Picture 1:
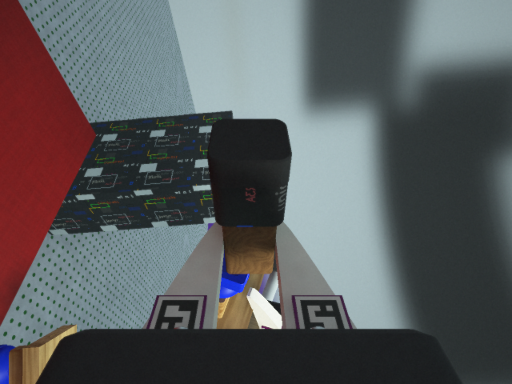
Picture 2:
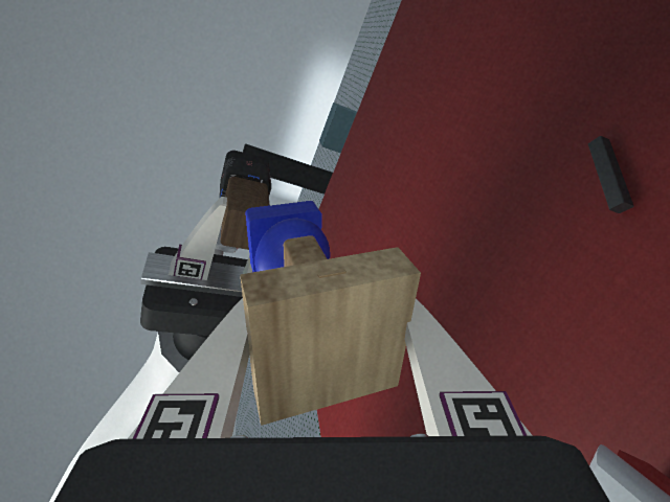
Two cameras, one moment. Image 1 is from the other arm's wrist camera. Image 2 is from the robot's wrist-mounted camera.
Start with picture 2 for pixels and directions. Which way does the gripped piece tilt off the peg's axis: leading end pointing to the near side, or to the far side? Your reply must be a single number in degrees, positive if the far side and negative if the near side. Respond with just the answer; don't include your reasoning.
+3
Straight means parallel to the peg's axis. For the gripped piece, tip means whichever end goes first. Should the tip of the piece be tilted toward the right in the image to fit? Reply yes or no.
yes
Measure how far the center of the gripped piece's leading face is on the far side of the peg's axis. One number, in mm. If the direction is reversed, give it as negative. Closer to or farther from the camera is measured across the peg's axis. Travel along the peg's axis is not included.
-10.4
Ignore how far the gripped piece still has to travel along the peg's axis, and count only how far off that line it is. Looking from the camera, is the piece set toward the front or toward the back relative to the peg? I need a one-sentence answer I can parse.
It is set toward the front.
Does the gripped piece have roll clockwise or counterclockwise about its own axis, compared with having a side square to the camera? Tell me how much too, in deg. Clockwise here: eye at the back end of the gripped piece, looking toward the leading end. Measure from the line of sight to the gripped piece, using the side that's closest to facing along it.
19° clockwise
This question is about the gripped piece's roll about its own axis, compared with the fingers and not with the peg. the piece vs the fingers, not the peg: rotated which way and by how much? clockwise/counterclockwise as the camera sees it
clockwise, 2°
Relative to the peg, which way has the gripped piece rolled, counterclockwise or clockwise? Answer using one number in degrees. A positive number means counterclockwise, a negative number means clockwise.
+18
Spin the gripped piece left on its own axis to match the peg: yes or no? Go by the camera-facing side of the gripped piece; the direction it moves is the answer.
No
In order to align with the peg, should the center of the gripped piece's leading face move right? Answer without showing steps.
No
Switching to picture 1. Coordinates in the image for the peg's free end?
(249, 254)
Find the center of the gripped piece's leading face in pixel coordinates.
(227, 252)
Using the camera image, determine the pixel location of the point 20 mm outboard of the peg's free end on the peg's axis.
(249, 275)
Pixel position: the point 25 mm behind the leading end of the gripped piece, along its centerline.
(224, 271)
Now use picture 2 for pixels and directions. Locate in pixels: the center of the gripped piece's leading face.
(281, 234)
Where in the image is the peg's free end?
(245, 231)
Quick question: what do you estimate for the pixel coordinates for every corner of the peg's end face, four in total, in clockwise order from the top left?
(228, 208), (272, 217), (261, 252), (219, 244)
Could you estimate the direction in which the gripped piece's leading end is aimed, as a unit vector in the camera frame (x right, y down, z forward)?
[-0.32, -0.52, 0.79]
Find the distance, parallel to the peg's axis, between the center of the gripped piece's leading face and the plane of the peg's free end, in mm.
19.6 mm
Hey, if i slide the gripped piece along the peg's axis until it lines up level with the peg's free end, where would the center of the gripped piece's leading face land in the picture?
(278, 212)
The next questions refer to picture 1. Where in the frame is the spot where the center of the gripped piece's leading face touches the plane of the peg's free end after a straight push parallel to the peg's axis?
(225, 230)
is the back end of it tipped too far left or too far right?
left
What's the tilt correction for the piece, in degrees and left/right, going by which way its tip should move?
6° left
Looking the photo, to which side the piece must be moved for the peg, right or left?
Right
